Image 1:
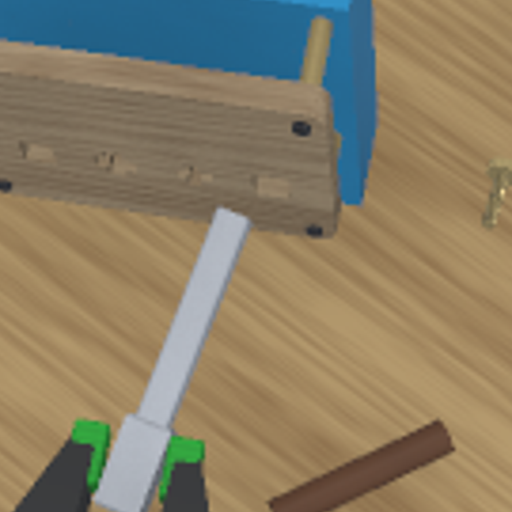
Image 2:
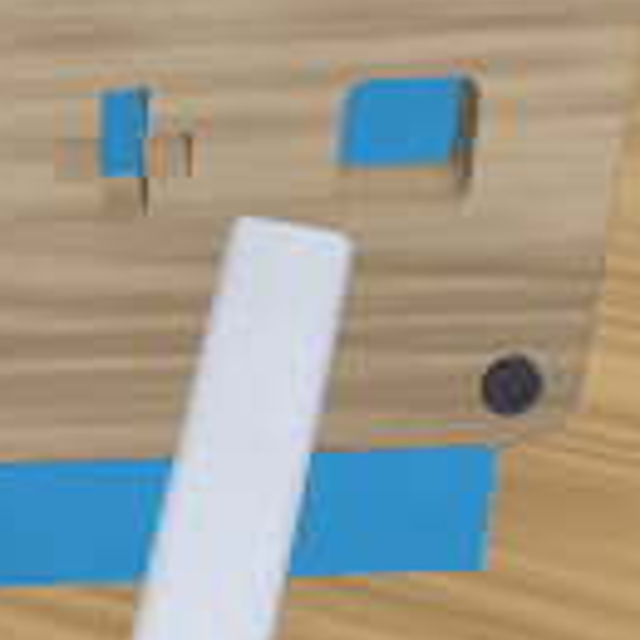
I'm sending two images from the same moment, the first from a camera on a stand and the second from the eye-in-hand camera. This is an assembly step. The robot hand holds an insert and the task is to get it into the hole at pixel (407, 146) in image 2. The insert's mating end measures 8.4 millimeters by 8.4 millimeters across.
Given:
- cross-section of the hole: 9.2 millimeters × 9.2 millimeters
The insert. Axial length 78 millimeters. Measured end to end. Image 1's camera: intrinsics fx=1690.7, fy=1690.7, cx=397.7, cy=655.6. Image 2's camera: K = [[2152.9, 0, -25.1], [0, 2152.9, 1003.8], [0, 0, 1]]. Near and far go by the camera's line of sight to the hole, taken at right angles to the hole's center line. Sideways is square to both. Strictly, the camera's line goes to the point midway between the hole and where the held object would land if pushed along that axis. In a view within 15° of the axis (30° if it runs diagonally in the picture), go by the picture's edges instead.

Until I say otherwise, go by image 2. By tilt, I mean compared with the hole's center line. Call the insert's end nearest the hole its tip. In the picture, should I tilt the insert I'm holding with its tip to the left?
Yes

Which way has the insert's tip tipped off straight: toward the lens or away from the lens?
Toward the lens, by 13.8°.

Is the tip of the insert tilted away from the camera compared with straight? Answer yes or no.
no

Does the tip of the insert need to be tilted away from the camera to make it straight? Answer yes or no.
yes

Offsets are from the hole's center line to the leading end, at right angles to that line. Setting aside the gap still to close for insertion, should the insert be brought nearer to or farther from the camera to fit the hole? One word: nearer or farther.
nearer

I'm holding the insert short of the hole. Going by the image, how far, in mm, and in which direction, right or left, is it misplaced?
9.9 mm, left

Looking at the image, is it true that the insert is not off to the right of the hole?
Yes

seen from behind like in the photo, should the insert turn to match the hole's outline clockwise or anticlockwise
anticlockwise
